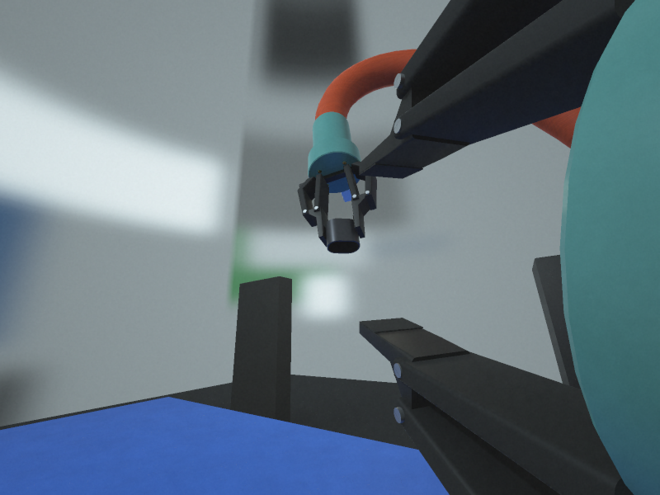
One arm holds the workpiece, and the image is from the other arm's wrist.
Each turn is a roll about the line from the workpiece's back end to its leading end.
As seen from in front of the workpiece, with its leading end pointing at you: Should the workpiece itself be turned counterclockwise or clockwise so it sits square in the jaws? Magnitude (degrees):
28 degrees counterclockwise
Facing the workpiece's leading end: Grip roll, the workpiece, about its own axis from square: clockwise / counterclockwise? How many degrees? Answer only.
28 degrees clockwise
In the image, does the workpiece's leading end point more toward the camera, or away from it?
Toward
